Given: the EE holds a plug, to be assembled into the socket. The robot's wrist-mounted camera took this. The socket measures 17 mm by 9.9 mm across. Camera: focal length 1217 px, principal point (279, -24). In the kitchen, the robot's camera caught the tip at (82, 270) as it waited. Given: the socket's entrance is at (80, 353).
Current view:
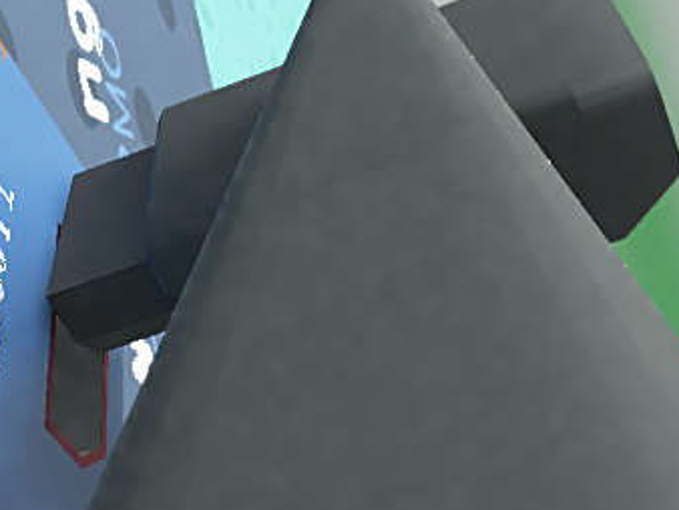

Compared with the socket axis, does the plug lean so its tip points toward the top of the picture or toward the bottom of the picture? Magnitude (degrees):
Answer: 4.5 degrees down
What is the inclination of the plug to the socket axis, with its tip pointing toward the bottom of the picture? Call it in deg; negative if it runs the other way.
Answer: 4.5
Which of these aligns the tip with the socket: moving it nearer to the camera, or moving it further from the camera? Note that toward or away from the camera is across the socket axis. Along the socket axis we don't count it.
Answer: nearer
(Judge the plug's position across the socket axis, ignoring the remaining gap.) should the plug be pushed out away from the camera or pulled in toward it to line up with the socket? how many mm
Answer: pulled in toward the camera, 2.7 mm
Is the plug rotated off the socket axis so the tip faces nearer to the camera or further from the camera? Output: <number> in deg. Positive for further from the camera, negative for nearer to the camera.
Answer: 2.4
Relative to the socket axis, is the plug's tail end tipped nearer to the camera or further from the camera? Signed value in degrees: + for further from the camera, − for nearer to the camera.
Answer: -2.4
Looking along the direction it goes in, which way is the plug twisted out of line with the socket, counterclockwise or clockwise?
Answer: It's twisted 15.3° clockwise out of line.
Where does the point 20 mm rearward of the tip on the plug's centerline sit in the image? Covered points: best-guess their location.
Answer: (297, 195)
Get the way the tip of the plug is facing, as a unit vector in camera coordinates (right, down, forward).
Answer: [-0.92, 0.35, 0.15]
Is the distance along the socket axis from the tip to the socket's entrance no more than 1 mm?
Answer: yes
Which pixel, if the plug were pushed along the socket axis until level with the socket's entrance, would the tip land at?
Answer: (75, 272)
